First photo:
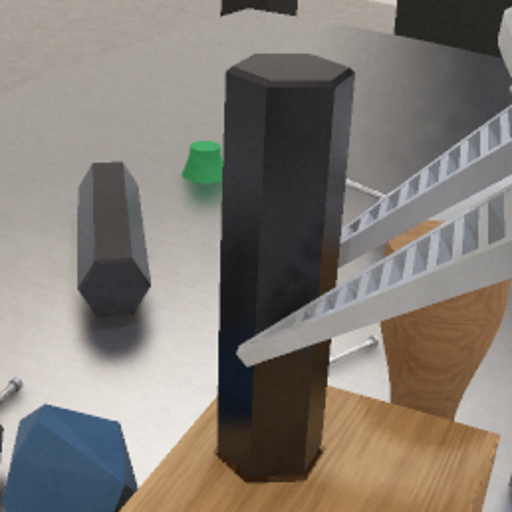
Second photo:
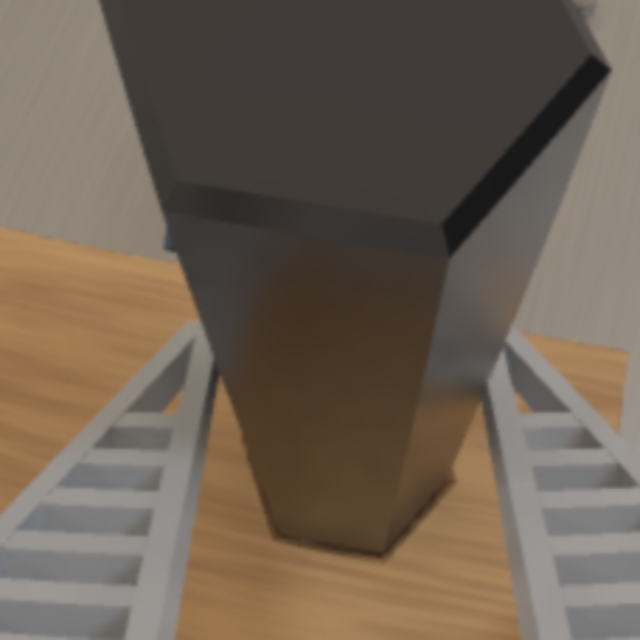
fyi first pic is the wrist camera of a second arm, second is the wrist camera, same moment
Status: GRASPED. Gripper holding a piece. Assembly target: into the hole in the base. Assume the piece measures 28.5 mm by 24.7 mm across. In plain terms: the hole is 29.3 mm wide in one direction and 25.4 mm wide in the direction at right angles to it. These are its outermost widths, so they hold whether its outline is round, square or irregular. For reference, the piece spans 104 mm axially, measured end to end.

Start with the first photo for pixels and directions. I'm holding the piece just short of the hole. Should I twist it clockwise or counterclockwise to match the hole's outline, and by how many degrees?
Clockwise, 2 degrees.
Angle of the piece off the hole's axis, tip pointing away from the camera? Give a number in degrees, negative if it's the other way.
0
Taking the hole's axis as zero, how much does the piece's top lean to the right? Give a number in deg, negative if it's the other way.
-1
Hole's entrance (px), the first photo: [269, 450]
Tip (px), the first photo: [269, 449]
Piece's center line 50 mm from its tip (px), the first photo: [278, 285]
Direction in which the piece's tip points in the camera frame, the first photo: [-0.06, 0.79, 0.61]
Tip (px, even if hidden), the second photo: [348, 459]
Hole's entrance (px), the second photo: [348, 460]
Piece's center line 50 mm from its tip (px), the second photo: [348, 347]
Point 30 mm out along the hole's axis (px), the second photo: [347, 406]
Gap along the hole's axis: 0.3 mm
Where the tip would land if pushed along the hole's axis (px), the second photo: [348, 460]
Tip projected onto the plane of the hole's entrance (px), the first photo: [269, 450]
